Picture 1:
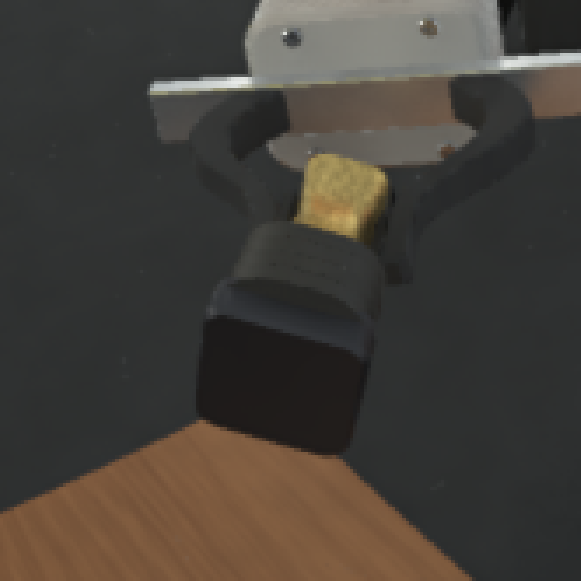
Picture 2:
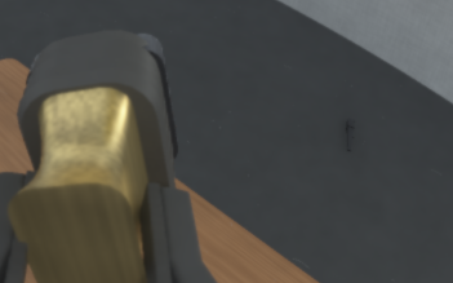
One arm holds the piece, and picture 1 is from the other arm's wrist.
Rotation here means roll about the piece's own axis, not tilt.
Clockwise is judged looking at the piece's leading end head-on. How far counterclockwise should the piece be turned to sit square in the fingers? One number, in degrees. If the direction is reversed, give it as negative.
19.2

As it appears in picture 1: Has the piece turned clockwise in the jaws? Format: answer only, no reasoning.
Yes

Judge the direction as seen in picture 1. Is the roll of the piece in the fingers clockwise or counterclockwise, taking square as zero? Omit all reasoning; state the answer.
Clockwise

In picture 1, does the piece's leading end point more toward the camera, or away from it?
Toward

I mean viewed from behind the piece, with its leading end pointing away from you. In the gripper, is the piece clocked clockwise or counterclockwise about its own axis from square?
Counterclockwise
